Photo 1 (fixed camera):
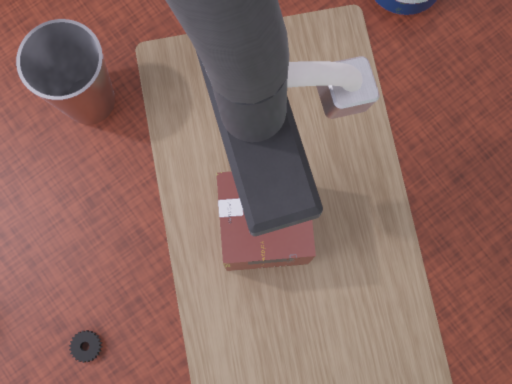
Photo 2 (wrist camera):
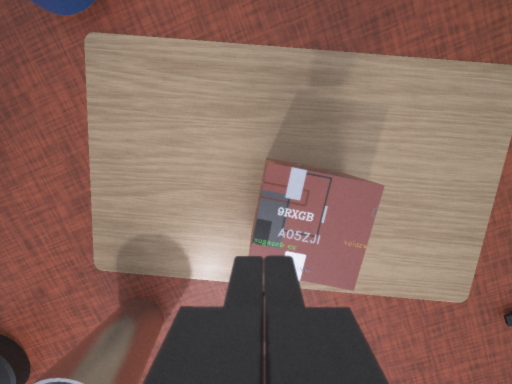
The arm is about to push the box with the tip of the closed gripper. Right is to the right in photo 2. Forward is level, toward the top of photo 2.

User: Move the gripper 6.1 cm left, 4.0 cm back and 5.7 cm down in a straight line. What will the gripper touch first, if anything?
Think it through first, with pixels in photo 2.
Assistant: Path of the gripper's tip: (263, 273) to (178, 282)
Height above the table: 15.5 cm to 9.7 cm
Nothing is in the way.
Answer: Nothing
